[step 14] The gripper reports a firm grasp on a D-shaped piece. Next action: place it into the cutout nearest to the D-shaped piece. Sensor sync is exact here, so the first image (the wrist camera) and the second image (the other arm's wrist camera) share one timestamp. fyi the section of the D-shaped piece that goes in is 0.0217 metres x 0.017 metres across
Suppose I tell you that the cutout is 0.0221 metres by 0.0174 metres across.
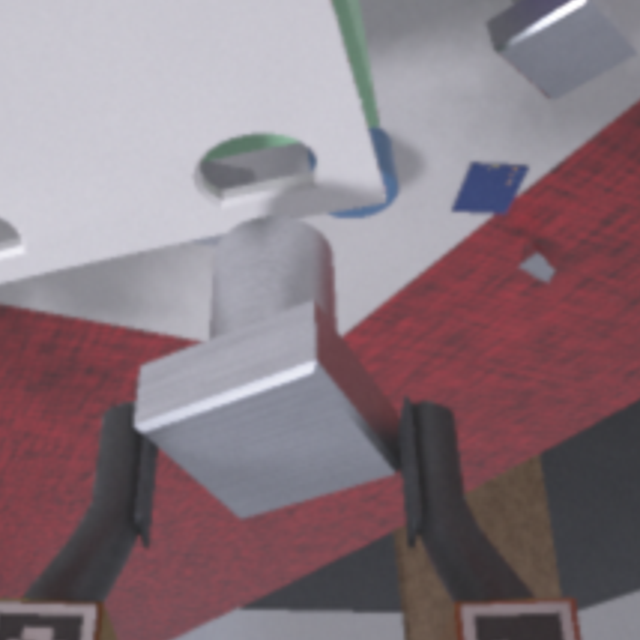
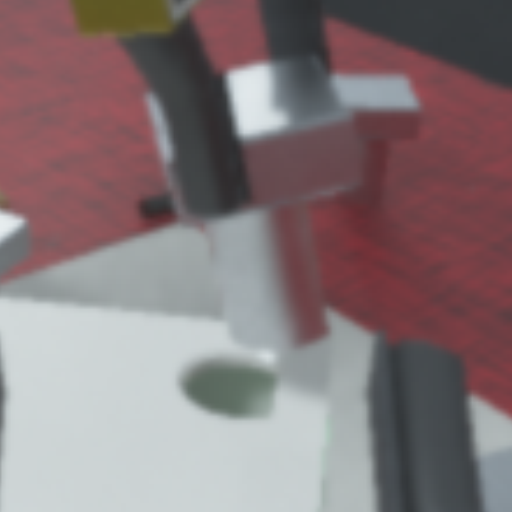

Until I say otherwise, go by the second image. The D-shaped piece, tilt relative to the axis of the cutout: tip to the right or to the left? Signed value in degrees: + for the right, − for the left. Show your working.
Tip at (287, 319)
30 mm back along its center line: (257, 168)
If it were straight, that would be at (302, 168)
The difference has a component of 44.9 px to the left
At about 5.89 px/mm, that's 44.9 / 5.89 = 7.6 mm
Its back end leans asin(7.6 / 30) = 15° that way, so its tip points to the right
So: 15

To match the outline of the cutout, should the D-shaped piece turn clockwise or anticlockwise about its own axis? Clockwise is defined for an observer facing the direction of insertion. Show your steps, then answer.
Across its tip, its midline runs from (241, 330) to (333, 308)
Matched to the cutout, that would run from (240, 325) to (334, 313)
So it's rolled about 14° anticlockwise
So: Clockwise

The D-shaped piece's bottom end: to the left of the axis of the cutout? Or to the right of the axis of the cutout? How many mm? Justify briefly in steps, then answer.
Tip at (287, 319), cutout at (241, 382)
Gap along the axis ≈ 14.4 mm
Pushed straight in, it lands at (280, 386)
Its miss has a component of 38.9 px to the right
Scale that way ≈ 5.42 px/mm
Offset = 38.9 / 5.42 = 7.2 mm
So: Right, 7.2 mm

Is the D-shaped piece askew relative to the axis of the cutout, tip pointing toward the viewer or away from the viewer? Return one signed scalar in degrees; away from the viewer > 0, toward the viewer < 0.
-1

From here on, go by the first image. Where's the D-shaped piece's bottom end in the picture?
(273, 260)

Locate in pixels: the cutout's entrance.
(259, 175)

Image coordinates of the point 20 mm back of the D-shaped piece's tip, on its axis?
(273, 343)

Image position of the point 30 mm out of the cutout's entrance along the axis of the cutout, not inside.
(268, 317)

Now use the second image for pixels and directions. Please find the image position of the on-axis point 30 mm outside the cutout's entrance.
(253, 239)

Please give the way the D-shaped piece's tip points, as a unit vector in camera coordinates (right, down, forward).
[0.20, 0.84, 0.51]

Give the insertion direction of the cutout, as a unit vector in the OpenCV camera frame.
[-0.05, 0.84, 0.54]

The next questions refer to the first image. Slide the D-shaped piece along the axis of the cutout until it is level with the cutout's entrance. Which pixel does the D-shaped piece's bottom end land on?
(269, 197)

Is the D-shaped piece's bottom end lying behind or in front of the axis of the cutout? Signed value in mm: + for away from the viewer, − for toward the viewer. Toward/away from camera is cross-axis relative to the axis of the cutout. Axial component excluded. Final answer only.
7.0

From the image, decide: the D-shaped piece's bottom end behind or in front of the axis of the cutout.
Behind
